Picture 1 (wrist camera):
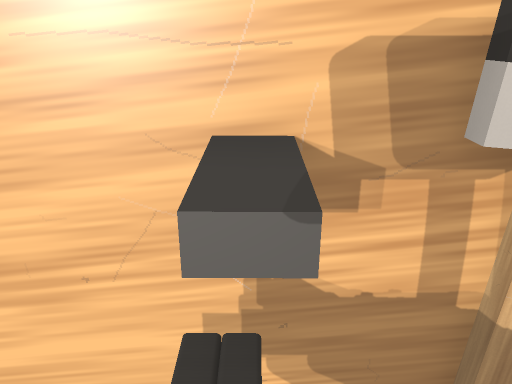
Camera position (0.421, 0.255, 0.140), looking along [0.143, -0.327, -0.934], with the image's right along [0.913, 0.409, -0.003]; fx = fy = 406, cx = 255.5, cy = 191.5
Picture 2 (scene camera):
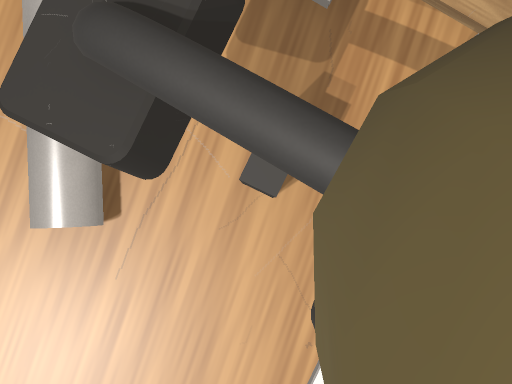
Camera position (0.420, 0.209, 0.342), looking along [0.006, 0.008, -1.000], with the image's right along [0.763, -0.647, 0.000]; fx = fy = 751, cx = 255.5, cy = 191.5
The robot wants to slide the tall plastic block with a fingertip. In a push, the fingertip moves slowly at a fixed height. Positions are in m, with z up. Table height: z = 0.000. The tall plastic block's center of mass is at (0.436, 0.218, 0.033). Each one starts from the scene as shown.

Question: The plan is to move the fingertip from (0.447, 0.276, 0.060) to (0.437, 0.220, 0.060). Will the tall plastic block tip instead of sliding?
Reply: Yes.

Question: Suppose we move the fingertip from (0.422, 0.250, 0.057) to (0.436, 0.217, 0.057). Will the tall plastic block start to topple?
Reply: Yes
